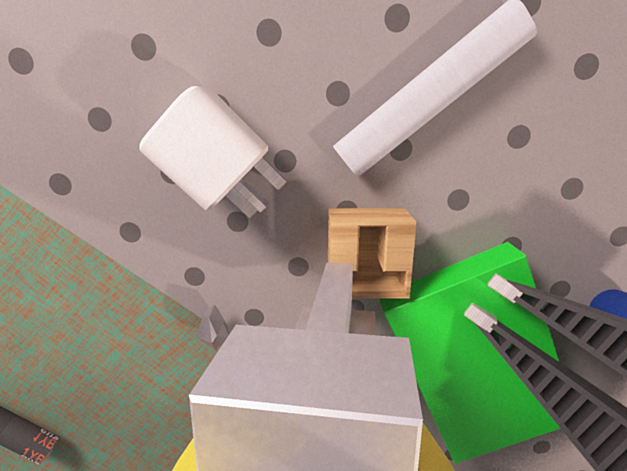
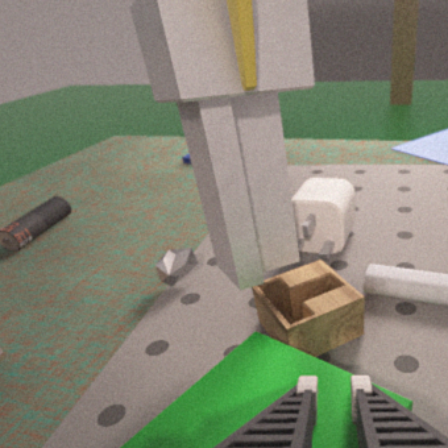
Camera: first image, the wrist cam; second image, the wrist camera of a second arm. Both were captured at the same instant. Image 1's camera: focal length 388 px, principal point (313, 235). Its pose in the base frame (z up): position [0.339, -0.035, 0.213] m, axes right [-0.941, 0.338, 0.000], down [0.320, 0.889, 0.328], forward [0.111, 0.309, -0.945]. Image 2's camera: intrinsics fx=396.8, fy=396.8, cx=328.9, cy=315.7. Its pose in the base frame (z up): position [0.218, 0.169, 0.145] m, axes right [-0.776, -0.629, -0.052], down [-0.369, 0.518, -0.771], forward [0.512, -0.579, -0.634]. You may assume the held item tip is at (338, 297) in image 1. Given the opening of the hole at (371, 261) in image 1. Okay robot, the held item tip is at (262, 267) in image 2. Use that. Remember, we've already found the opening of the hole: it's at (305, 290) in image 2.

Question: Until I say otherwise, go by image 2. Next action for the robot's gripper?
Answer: Swing the held item's back end 9 degrees toward the viewer, pivoting on its tip. Move the held item 20 mm to the right and 11 mm toward the viewer. Then push it straight in.
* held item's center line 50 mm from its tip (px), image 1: (328, 352)
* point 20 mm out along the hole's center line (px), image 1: (377, 277)
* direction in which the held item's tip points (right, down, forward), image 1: [0.14, -0.28, 0.95]
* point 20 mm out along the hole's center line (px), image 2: (302, 257)
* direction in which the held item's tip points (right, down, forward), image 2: [0.08, 0.85, 0.51]
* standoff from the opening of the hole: 11 mm
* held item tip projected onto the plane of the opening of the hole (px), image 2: (265, 284)
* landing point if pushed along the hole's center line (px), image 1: (337, 287)
